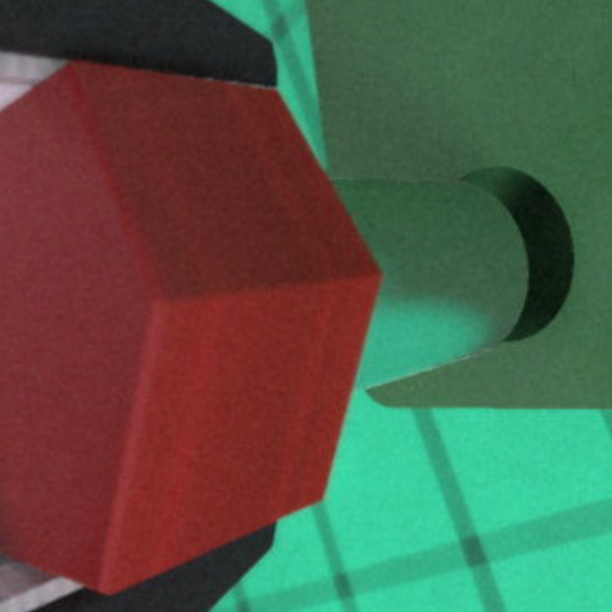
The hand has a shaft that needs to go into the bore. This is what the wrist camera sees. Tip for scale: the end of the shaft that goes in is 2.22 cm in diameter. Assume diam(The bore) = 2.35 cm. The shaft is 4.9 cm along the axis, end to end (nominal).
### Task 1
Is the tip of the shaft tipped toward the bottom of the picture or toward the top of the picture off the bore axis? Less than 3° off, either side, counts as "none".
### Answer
none

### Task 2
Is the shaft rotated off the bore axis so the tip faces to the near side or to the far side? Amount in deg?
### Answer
1° to the near side

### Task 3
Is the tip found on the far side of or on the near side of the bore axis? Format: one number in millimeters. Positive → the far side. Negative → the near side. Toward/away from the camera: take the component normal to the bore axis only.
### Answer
1

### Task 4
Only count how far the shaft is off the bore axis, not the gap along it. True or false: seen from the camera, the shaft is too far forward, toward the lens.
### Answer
False

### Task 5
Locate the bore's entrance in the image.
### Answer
x=495, y=253

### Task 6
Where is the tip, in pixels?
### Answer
x=454, y=268

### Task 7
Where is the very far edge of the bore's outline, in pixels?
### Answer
x=429, y=264

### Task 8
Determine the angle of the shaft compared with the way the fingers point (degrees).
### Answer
2

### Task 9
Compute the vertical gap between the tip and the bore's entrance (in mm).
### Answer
8

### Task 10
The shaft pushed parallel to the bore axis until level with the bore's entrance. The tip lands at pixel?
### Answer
x=488, y=262
